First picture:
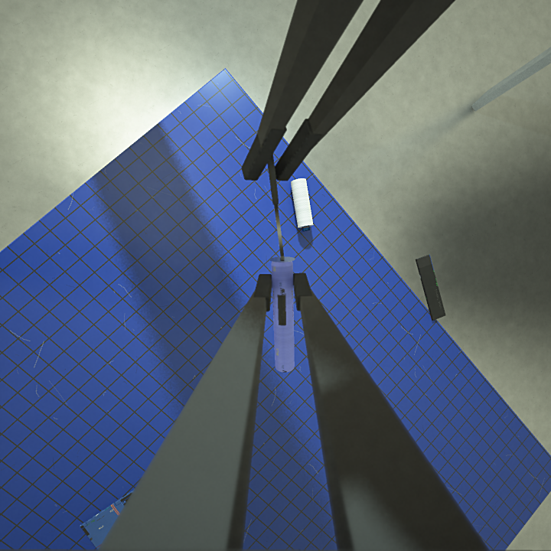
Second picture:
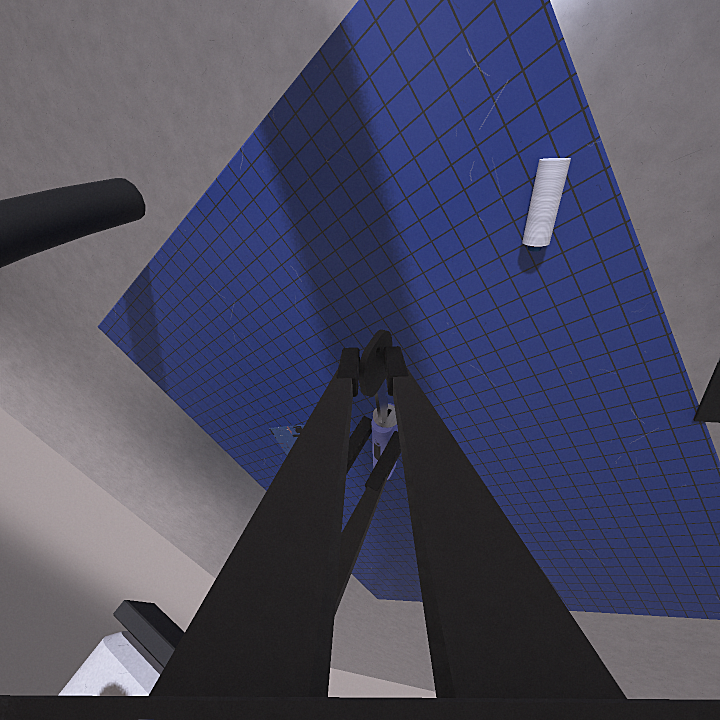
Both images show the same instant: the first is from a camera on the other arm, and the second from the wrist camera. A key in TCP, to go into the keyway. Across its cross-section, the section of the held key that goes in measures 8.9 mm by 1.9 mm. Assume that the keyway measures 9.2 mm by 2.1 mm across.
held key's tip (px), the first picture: [282, 259]
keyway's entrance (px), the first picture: [282, 259]
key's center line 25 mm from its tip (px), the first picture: [277, 214]
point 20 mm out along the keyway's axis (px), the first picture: [281, 223]
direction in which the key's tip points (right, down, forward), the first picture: [0.13, 0.95, 0.27]
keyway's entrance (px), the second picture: [386, 415]
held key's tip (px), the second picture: [384, 419]
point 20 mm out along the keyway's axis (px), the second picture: [386, 394]
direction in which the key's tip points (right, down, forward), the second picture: [0.13, 0.69, 0.71]
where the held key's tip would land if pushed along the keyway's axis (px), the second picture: [384, 419]
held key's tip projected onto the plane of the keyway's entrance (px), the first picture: [282, 260]
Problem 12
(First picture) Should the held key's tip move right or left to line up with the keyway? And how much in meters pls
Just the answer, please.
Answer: left, 0.0002 m
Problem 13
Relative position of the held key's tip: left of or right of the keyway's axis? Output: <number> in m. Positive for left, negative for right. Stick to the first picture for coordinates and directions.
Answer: -0.0002
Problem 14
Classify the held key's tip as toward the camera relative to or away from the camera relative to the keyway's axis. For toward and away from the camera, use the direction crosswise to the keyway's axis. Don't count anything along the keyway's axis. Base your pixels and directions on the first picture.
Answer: toward
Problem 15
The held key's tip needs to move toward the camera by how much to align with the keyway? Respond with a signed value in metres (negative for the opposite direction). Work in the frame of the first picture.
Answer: -0.0025
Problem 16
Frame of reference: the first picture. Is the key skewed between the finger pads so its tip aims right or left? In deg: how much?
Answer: right, 5 degrees
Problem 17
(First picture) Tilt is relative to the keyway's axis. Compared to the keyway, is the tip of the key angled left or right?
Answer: Right.
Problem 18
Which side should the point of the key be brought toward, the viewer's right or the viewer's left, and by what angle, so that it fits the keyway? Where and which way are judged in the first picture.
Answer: The viewer's left, 6°
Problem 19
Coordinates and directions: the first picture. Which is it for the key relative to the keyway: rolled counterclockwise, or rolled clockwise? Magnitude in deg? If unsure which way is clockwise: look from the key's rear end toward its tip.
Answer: counterclockwise, 2 degrees
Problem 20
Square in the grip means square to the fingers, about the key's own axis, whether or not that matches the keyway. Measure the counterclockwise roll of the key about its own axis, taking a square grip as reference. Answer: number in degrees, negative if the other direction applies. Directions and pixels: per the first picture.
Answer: -28
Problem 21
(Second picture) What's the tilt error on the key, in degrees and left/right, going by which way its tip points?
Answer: 5° right
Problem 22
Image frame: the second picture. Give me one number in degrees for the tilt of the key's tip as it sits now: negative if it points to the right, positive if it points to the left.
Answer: -5°
